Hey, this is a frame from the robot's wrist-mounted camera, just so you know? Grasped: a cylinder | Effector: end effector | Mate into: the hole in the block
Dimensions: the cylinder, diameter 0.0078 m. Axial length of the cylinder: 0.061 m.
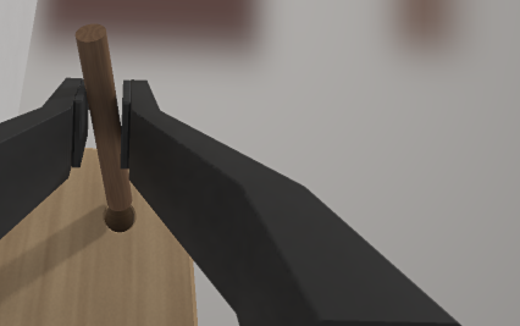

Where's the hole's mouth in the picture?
(119, 216)
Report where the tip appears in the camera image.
(119, 199)
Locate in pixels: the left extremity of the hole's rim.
(104, 215)
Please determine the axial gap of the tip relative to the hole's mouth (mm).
3 mm
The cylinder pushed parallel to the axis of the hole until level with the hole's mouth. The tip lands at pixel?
(119, 205)
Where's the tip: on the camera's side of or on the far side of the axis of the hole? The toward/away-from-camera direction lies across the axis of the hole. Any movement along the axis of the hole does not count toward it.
far side
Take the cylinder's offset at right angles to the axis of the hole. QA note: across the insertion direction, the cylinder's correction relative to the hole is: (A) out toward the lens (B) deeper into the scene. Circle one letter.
A
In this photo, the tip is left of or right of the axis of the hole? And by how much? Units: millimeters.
0 mm
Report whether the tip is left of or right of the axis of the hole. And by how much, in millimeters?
0 mm
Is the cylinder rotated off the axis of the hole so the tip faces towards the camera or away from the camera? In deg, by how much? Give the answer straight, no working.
towards, 11 degrees
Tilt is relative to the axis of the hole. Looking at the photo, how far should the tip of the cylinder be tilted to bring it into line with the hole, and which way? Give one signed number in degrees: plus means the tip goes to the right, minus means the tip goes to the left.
-9°
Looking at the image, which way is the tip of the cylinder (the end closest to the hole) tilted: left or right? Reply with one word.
right
